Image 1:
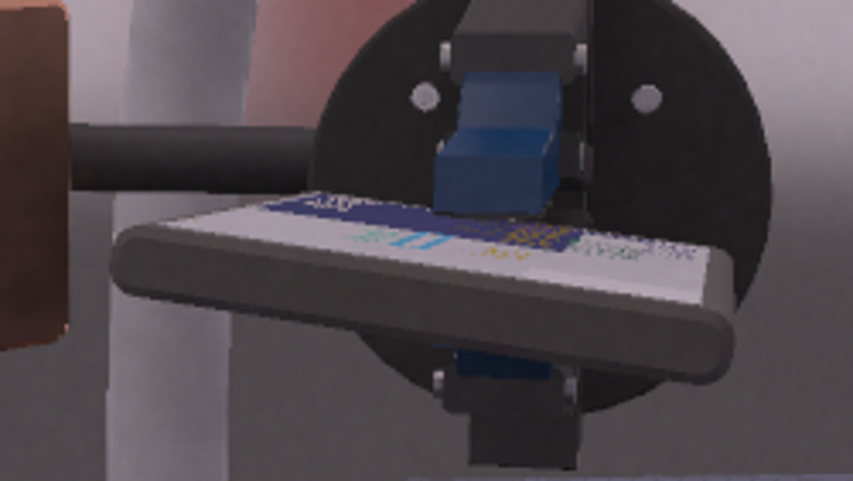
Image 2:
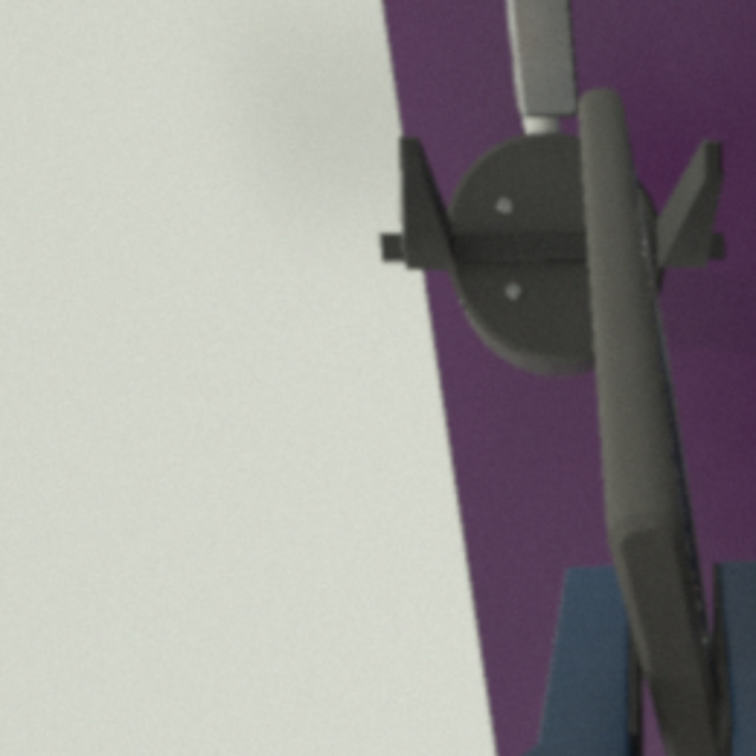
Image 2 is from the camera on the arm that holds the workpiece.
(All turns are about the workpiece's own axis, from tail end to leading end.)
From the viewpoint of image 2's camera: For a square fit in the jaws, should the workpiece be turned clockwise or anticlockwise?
Clockwise
